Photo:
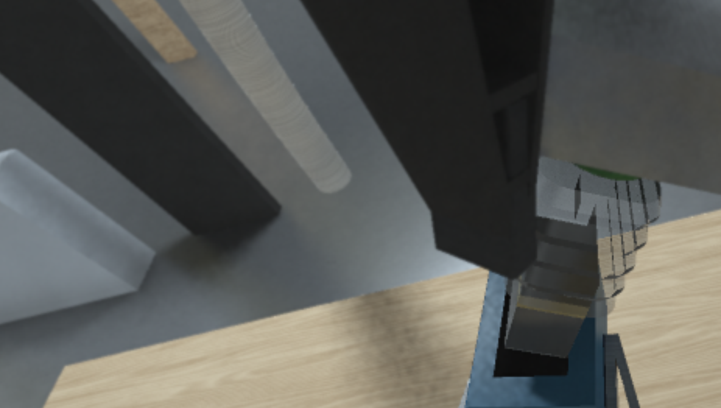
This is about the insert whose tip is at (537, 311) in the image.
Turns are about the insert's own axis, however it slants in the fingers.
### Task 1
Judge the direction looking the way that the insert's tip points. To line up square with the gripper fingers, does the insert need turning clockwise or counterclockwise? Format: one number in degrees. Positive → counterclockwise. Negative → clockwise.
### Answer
-29
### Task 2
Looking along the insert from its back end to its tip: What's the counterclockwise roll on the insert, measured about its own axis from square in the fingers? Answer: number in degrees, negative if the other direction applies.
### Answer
29
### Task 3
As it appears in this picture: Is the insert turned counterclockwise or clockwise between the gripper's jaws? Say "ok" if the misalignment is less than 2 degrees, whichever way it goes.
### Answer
counterclockwise
